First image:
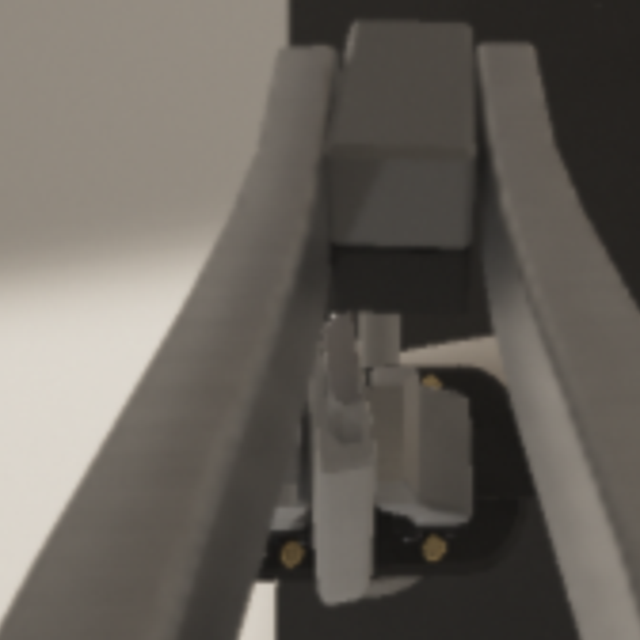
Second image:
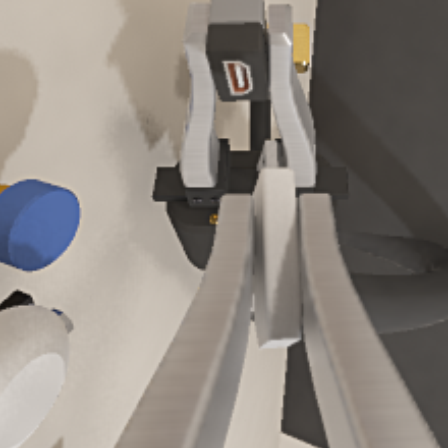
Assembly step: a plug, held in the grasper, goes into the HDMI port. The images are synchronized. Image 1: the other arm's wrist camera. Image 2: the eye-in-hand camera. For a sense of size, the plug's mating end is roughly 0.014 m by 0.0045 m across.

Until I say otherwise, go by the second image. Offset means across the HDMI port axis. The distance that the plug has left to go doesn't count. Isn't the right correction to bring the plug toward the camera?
No
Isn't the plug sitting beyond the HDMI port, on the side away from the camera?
No
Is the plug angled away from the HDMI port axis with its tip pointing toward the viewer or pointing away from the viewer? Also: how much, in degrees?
0°
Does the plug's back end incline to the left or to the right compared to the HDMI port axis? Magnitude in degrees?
Right, 3°
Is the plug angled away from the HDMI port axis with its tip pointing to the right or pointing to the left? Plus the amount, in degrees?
Left, 3°
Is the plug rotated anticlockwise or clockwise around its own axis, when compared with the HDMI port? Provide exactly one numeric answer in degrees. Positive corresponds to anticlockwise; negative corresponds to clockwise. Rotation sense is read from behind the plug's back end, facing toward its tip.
-13
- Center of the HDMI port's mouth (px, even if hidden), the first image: (406, 230)
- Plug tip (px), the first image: (341, 356)
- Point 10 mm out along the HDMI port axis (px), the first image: (406, 286)
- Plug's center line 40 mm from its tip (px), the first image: (338, 523)
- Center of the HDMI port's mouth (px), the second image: (239, 78)
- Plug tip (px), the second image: (270, 152)
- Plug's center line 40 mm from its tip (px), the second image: (277, 315)
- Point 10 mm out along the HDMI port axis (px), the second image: (237, 106)
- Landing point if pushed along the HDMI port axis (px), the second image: (270, 74)
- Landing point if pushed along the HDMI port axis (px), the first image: (334, 221)
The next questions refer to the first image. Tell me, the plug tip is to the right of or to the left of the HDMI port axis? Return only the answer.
Left
